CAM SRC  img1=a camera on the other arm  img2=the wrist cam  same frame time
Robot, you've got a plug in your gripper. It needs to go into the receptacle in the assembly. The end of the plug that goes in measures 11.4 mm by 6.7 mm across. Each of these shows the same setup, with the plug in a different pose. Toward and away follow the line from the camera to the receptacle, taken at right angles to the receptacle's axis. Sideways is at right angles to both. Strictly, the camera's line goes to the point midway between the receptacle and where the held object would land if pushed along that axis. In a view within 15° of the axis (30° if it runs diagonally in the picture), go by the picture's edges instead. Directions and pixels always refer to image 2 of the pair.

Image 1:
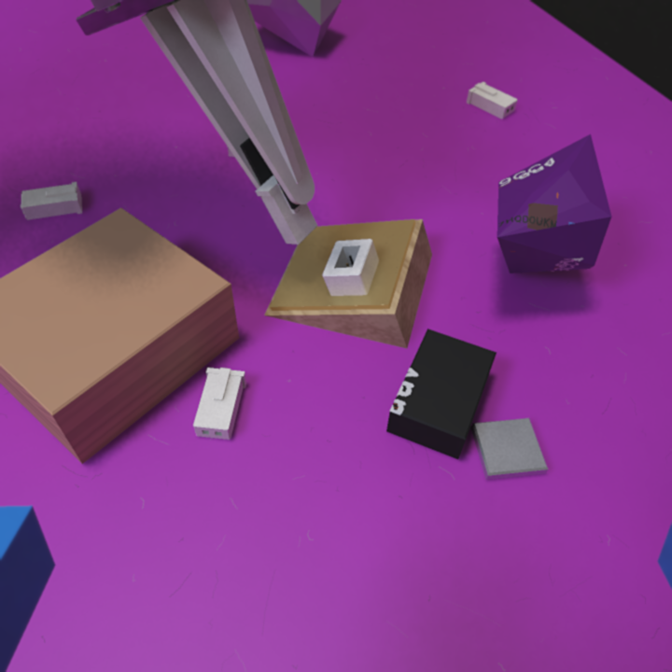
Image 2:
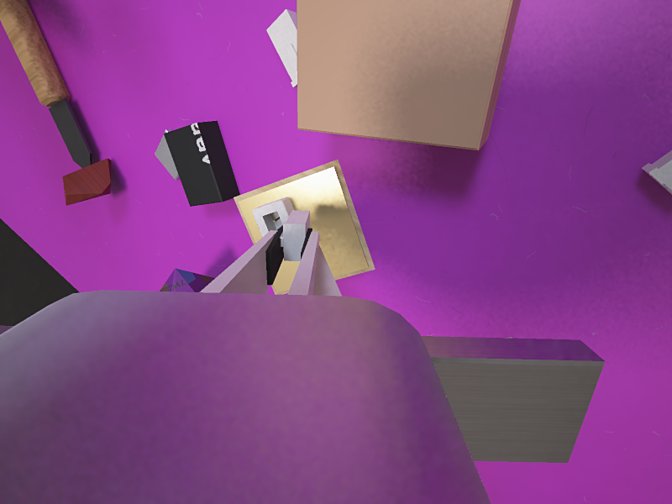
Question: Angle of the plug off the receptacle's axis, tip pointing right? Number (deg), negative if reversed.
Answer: -9

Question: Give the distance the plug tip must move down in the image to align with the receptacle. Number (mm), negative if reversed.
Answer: +4.0

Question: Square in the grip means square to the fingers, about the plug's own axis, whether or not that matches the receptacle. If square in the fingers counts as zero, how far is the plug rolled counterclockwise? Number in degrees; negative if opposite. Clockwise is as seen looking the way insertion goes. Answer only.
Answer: 0

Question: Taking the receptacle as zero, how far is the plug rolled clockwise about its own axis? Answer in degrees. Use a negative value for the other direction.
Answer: +21

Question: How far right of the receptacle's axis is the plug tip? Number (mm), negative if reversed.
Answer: +14.5
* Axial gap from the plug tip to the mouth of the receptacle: 10.4 mm

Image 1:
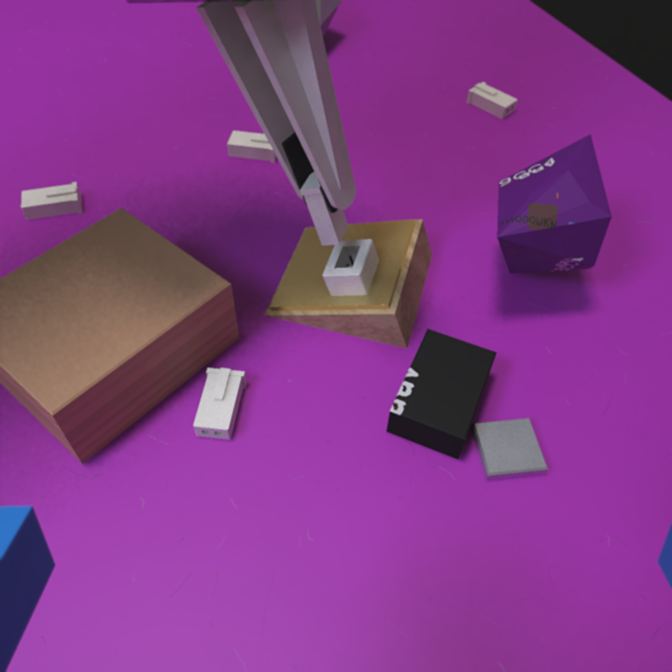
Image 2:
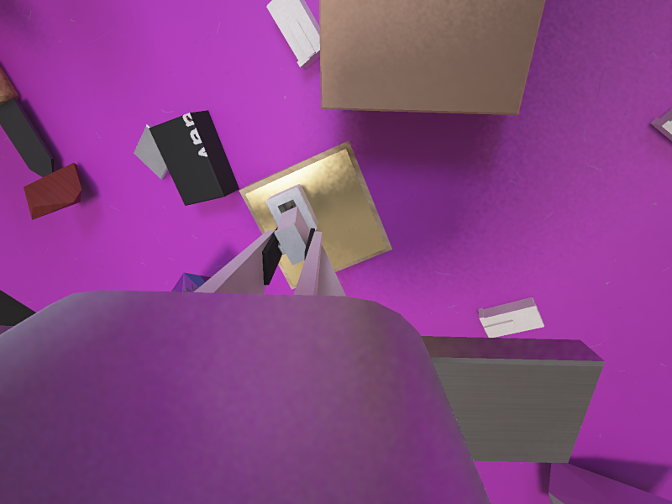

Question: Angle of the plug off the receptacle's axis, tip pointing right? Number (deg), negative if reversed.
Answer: -5

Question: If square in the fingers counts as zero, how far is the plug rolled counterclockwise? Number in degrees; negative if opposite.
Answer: +25

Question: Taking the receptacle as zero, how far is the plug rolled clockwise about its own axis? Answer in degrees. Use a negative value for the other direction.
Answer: 0

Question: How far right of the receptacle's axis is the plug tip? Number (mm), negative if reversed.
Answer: +2.7
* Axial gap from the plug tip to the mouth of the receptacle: 8.4 mm

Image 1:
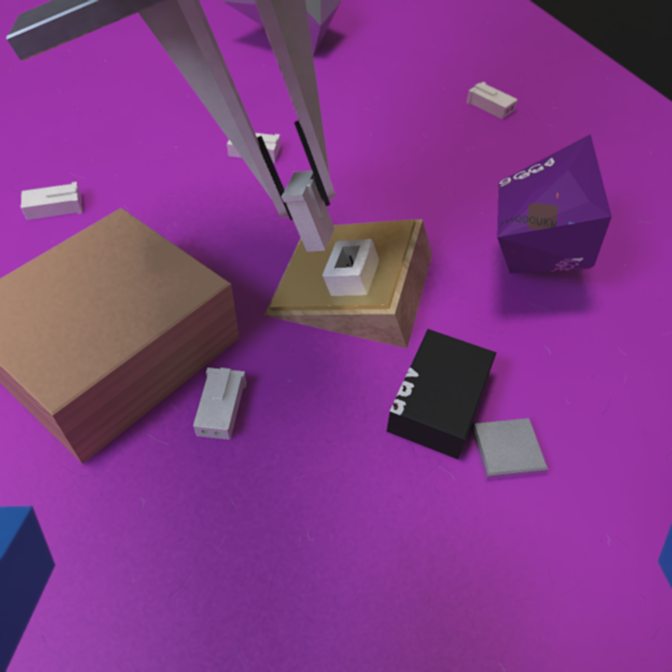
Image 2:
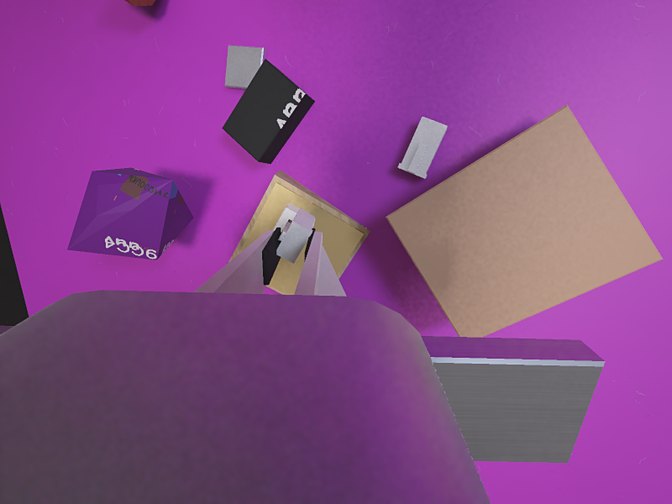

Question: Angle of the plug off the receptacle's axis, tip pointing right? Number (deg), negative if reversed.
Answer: 0

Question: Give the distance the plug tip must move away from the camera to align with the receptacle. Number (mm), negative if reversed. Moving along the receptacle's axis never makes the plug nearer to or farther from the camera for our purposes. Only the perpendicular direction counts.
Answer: +11.2

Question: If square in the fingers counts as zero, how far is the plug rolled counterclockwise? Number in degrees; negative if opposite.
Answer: -29

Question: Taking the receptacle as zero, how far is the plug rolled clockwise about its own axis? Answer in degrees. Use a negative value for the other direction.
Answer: 0

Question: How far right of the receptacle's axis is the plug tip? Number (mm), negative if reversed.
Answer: +2.5
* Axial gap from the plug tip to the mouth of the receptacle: 17.3 mm

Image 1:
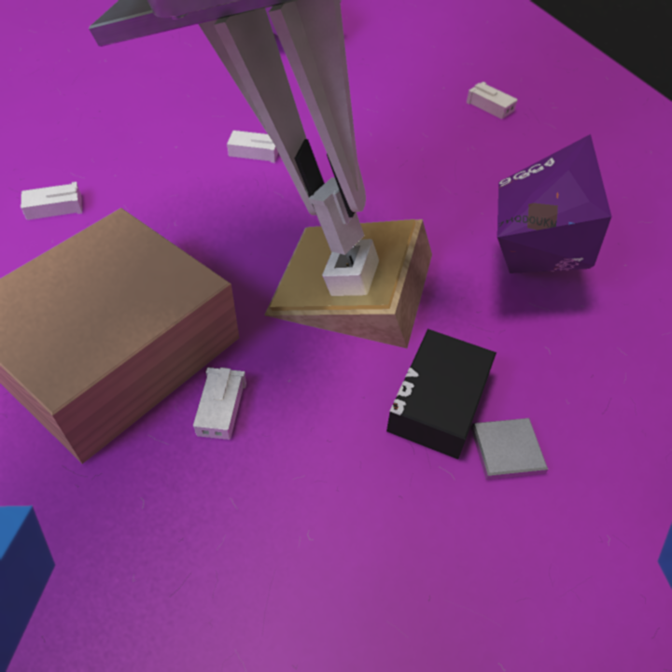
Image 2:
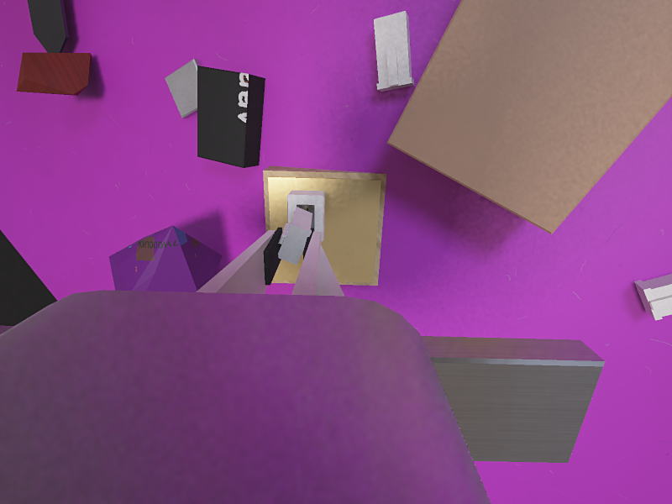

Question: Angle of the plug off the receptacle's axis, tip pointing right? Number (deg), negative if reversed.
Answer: -3

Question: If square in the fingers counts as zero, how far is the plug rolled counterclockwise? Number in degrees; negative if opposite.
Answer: -23

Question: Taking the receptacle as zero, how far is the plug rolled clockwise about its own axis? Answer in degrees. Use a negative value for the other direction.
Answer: +23

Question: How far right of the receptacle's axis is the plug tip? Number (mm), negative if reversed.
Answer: -2.0
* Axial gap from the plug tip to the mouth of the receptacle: 5.9 mm
